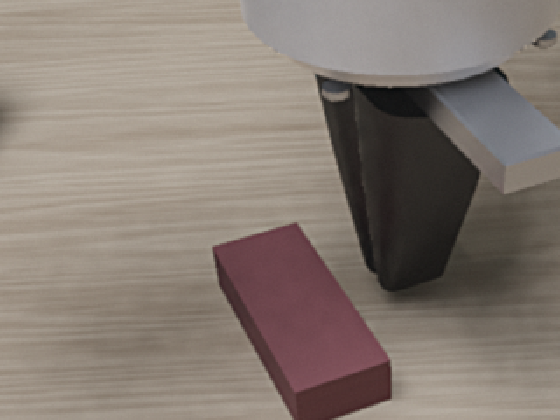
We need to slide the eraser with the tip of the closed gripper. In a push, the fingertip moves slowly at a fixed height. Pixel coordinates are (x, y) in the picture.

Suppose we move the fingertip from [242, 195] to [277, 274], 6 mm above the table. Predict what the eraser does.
It slides along with almost no turn.
